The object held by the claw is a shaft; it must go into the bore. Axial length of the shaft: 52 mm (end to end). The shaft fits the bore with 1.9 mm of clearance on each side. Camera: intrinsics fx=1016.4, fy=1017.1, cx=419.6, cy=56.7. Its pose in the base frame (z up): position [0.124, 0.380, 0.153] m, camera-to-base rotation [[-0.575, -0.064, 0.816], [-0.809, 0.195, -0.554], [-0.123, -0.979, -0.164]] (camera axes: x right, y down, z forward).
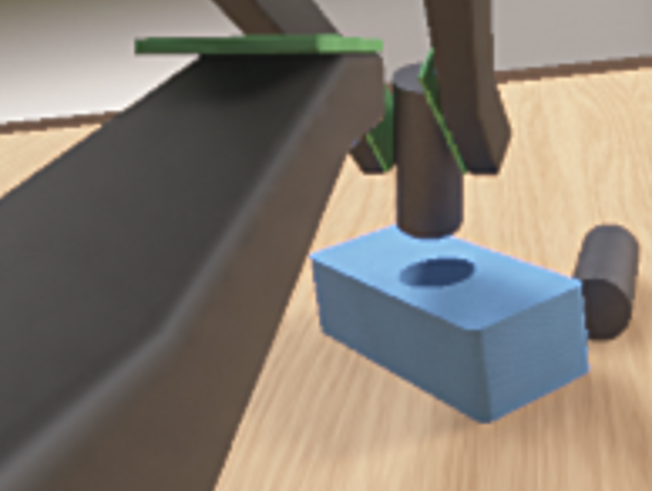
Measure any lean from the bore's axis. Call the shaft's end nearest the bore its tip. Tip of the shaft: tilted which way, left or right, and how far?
6° to the left
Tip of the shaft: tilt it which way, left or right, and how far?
6° to the right
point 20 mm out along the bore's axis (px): (429,213)
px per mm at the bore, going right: 3.1
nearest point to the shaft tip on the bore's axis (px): (430,222)
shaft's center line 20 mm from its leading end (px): (428,167)
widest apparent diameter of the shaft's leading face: 68 px
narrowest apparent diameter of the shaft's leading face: 37 px
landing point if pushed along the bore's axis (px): (435,271)
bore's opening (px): (437,272)
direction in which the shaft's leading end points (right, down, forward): [0.01, 0.92, 0.40]
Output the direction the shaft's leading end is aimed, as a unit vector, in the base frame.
[0.26, -0.05, -0.96]
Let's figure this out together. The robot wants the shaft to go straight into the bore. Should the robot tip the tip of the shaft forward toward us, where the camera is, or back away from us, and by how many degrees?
Forward toward us, 14 degrees.
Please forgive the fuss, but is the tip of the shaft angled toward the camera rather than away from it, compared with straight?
No
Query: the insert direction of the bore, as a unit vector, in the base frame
[0.00, 0.00, -1.00]
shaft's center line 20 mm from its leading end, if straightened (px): (421,162)
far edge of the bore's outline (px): (435,258)
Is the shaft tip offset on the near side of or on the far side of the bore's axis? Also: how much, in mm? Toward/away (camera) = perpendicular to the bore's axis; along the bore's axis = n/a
Unclear from this view: somewhere between 1 mm to the near side and 12 mm to the far side. A closer look or another angle would help.
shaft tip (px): (429,221)
